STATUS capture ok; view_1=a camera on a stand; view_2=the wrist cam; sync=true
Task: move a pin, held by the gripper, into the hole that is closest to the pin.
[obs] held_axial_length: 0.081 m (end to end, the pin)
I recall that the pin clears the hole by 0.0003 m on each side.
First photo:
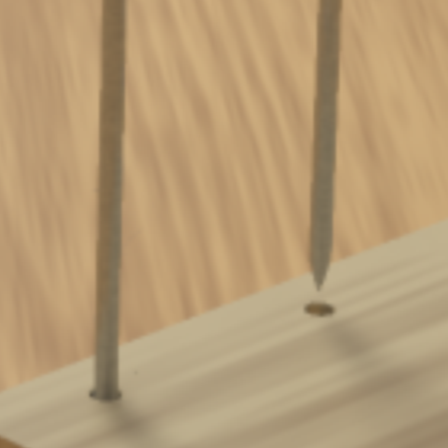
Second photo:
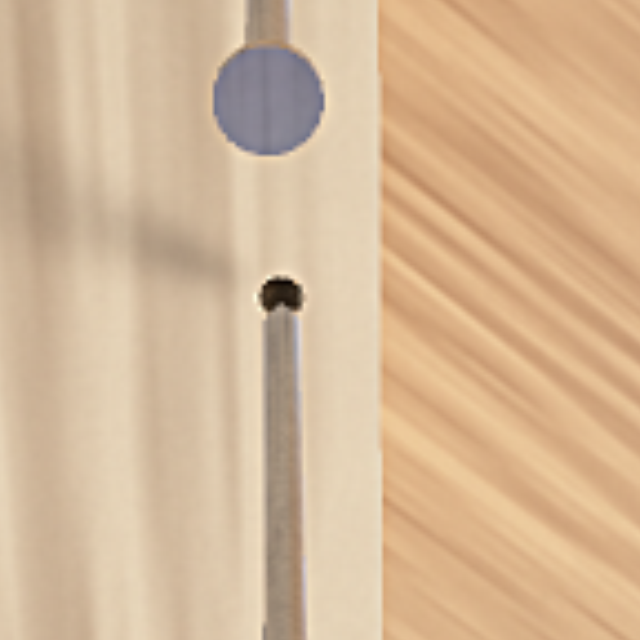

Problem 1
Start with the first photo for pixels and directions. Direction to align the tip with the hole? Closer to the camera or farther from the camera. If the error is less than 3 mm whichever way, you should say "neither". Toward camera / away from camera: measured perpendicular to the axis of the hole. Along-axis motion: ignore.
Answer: neither
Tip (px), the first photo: (318, 290)
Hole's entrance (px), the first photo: (319, 309)
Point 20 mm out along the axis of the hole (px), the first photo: (327, 111)
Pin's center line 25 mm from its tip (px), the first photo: (328, 41)
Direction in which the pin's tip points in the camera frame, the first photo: [-0.05, 0.92, 0.39]
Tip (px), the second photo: (282, 306)
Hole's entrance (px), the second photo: (279, 297)
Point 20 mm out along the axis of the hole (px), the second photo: (280, 413)
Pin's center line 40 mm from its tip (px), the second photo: (284, 571)
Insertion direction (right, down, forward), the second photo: [0.00, -0.47, 0.88]
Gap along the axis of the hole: 1.9 mm
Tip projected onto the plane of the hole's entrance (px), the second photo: (281, 296)
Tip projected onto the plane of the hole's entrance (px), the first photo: (318, 309)
